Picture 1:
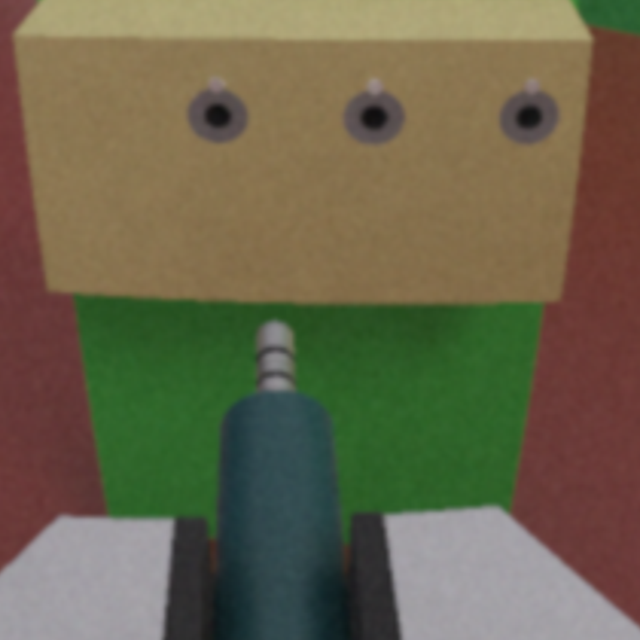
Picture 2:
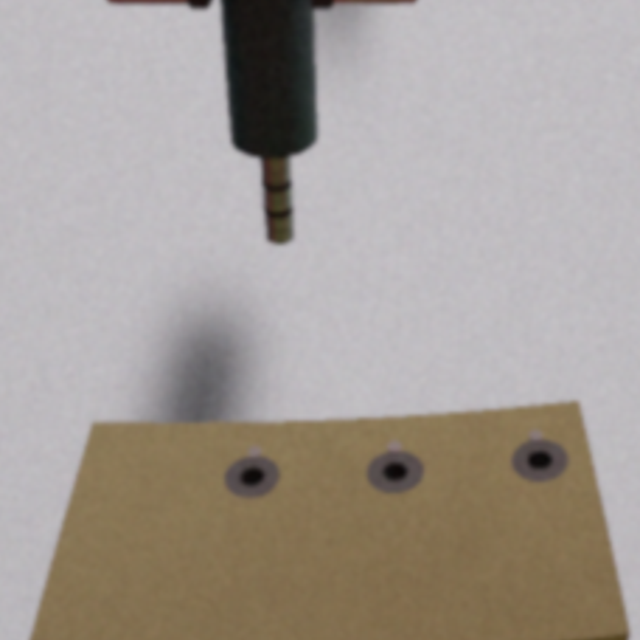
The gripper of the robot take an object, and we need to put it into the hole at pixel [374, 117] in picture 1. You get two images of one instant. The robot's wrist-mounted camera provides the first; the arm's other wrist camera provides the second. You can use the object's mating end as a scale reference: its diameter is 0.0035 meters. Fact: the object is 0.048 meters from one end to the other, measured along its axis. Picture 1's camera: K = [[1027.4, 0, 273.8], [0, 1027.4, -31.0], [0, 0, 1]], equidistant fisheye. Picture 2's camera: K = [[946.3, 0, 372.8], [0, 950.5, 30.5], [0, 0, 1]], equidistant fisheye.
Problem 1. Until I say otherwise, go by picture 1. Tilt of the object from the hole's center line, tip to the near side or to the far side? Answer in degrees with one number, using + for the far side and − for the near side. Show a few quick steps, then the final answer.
If it were straight, the object would be seen about 39° from end-on
It's seen about 38° from end-on
Its rear end leans 39 - 38 = 1° to the near side, so its tip points to the far side
Answer: 1

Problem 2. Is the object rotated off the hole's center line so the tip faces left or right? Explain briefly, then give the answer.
Tip at (274, 332)
30 mm back along its center line: (280, 573)
If it were straight, that would be at (247, 573)
The difference has a component of 33.1 px right
At about 13.61 px/mm, that's 33.1 / 13.61 = 2.4 mm
Its rear end leans asin(2.4 / 30) = 5° that way, so its tip points left
Answer: Left

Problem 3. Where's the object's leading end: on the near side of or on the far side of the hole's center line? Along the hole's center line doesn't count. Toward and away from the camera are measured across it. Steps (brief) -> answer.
Picture 1: tip at (274, 332), hole at (374, 117)
Picture 2: tip at (280, 239), hole at (395, 471)
Let g be the gap along the axis, d the offset away from picture 1's camera, and s the offset to the right in picture 1
s ≈ -10.4 mm
In picture 1 it looks 20.6 mm out along the axis: 0.44 g + 0.89 d + 0.08 s = 20.6
In picture 2 it looks 28.0 mm out along the axis: 0.63 g - 0.77 d - 0.07 s = 28.0
Solving: g = 45.3 mm, d = 1.7 mm
Answer: Far side
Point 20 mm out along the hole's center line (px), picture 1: (377, 193)
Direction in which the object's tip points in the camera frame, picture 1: [-0.01, -0.31, 0.95]
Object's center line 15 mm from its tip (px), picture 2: (273, 128)
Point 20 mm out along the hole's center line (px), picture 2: (385, 378)
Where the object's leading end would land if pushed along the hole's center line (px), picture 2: (323, 481)
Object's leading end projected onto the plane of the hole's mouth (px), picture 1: (296, 125)
